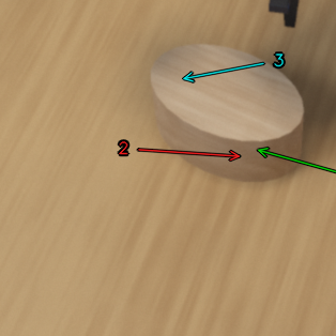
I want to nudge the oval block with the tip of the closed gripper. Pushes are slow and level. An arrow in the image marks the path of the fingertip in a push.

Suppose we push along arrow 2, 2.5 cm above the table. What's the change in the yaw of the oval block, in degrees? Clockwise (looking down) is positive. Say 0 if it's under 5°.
-7
